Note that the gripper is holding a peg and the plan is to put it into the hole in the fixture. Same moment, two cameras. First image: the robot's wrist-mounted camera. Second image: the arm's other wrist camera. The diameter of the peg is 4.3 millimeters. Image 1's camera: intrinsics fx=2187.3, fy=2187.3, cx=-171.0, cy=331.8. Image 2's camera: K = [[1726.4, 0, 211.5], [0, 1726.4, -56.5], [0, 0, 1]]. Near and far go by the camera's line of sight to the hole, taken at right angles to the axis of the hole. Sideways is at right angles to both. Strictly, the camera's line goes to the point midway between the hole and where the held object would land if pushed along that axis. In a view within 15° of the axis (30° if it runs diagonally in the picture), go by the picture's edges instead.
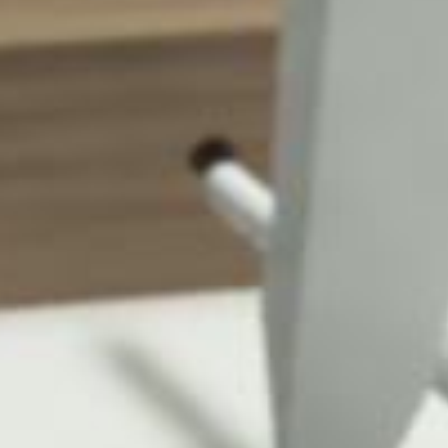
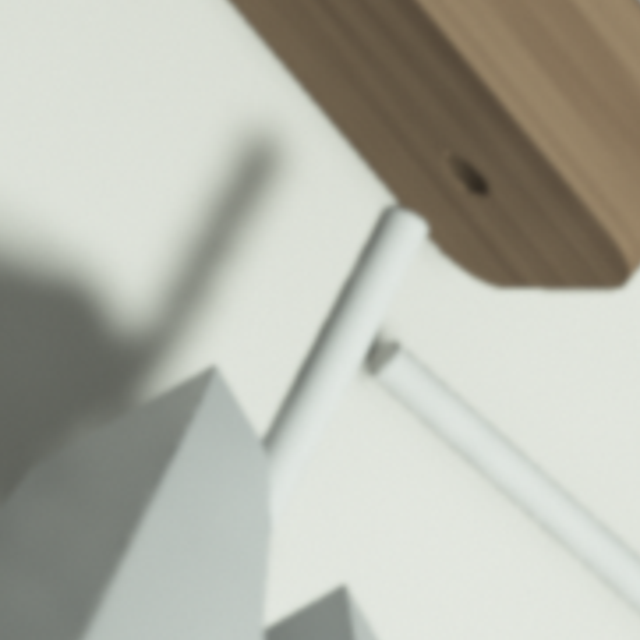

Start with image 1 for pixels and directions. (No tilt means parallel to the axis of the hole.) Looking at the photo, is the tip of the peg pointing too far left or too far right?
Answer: It's pointing too far left.
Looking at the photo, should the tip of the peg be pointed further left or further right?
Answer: It should be pointed further right.
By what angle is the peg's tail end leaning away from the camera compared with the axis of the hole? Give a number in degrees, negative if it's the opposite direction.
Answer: 9
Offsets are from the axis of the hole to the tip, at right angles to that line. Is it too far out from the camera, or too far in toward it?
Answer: Too far in toward the camera, 2.6 mm.
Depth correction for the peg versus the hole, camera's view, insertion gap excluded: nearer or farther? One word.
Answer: farther
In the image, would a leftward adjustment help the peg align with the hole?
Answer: No
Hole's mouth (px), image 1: (212, 158)
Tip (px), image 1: (218, 183)
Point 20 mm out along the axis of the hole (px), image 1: (282, 264)
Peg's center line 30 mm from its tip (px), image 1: (417, 345)
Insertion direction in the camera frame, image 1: [-0.18, -0.55, 0.81]
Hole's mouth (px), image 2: (466, 176)
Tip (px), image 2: (406, 216)
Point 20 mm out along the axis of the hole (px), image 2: (319, 338)
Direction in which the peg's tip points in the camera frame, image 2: [0.48, -0.80, 0.35]
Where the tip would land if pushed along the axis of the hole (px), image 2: (461, 157)
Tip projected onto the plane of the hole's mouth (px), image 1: (194, 145)
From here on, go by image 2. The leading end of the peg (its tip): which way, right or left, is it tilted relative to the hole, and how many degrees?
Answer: Left, 14°
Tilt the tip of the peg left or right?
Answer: Right
